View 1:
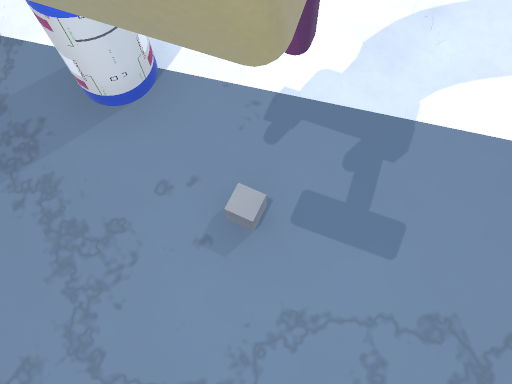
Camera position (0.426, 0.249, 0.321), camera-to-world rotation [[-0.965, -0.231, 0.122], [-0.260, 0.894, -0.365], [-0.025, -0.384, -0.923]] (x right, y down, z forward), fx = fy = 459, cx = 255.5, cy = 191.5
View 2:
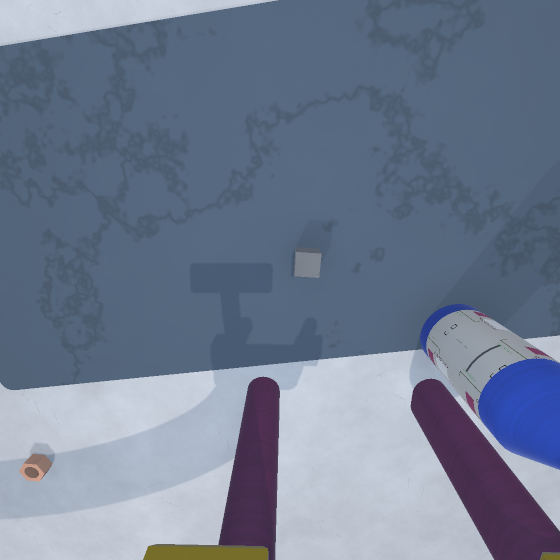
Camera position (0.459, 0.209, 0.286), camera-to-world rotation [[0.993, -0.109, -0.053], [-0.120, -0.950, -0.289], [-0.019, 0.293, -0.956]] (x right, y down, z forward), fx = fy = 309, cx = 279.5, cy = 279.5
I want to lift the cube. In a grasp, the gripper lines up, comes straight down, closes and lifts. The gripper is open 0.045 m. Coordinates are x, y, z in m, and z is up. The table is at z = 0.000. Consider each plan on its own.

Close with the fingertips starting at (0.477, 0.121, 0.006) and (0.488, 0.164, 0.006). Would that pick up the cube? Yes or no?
Yes

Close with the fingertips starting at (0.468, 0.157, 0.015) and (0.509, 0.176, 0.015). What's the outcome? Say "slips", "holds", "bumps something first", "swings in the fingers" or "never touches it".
bumps something first

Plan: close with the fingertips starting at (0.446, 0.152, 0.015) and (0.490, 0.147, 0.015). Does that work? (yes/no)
yes

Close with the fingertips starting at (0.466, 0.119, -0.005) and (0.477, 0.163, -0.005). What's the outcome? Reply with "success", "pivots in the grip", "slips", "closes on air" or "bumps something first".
bumps something first

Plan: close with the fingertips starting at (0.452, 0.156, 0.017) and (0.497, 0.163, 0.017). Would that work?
No

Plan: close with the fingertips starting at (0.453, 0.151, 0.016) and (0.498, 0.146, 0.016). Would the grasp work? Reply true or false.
true

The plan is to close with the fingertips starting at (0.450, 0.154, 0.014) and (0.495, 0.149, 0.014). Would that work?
Yes.

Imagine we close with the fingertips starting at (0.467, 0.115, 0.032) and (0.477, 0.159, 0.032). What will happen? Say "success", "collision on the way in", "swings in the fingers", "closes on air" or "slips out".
closes on air

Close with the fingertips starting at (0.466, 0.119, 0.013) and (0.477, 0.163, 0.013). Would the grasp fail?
No

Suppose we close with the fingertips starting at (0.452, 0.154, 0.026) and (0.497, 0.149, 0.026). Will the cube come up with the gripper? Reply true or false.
false
